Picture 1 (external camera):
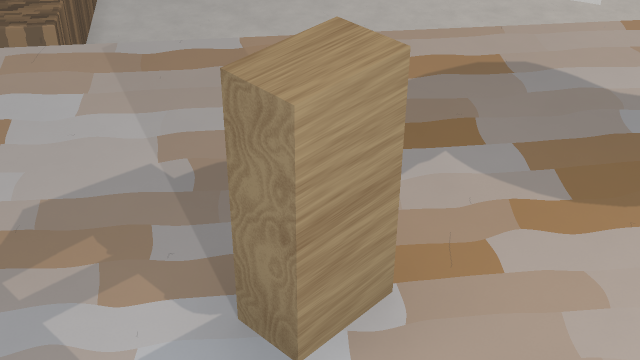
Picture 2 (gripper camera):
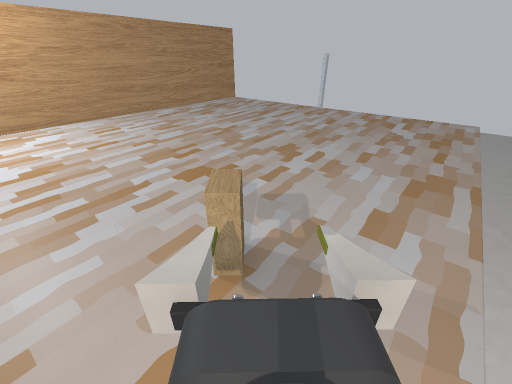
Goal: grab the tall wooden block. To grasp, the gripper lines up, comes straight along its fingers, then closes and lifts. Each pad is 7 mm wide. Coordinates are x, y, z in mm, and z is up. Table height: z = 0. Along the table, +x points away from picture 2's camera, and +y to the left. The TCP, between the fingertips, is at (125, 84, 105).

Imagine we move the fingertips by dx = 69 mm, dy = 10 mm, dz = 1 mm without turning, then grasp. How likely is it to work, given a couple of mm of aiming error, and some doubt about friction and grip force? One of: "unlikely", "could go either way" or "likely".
unlikely

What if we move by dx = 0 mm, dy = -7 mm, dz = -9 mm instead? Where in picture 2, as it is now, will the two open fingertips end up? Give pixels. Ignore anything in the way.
(228, 240) and (325, 238)

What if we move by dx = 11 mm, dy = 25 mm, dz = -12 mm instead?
(188, 233) and (279, 232)

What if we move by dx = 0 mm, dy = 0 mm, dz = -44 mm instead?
(222, 273) and (310, 272)
